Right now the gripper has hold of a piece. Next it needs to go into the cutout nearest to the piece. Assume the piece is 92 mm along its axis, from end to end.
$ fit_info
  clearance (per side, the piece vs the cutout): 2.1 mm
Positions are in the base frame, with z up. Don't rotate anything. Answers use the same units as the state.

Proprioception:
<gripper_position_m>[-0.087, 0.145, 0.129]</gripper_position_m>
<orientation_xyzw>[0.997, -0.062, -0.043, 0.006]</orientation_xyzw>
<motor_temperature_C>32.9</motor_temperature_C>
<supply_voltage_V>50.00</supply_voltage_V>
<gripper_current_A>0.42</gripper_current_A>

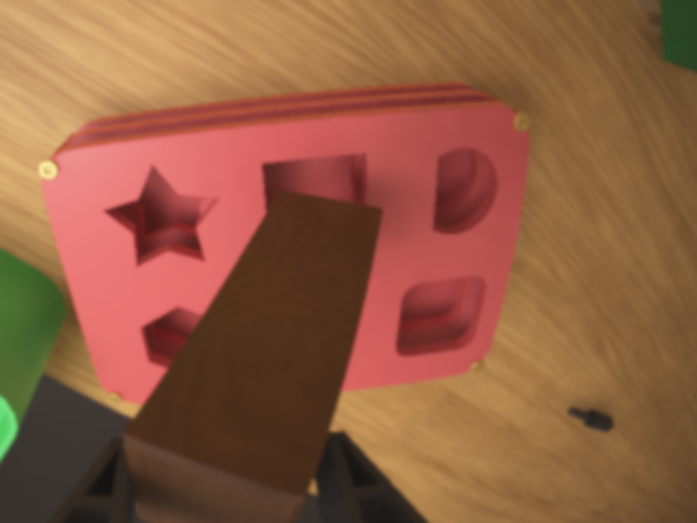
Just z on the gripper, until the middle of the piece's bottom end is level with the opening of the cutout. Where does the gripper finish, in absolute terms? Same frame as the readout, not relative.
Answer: [-0.087, 0.145, 0.109]
